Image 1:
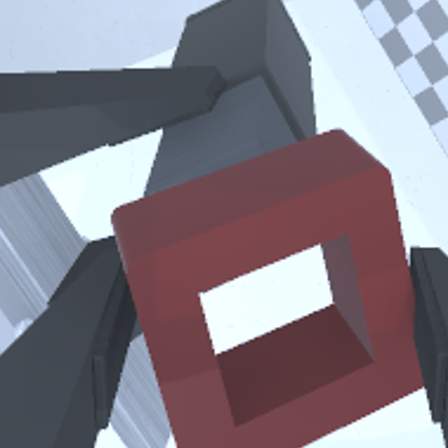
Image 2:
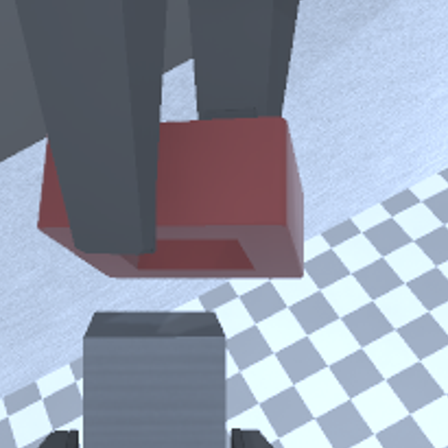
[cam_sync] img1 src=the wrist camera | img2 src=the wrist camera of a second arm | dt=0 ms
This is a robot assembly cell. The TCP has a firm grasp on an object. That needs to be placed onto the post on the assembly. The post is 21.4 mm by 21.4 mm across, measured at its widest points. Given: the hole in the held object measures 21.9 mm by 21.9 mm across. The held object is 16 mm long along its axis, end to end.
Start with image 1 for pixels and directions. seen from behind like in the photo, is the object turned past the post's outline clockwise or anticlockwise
clockwise
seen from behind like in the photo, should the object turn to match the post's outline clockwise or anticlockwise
anticlockwise
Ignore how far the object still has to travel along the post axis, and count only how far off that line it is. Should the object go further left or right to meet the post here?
left
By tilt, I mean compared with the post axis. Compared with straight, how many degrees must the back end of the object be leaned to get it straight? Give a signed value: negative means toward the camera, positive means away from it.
+7.0°
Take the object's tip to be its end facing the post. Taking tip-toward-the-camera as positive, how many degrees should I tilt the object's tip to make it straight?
7.0 degrees
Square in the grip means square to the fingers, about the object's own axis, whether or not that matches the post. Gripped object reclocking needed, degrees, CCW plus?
-13.5°
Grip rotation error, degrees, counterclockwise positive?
+13.5°
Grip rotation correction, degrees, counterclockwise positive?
-13.5°
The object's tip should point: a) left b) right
b
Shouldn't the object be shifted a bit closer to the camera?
Yes
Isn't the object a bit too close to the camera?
No
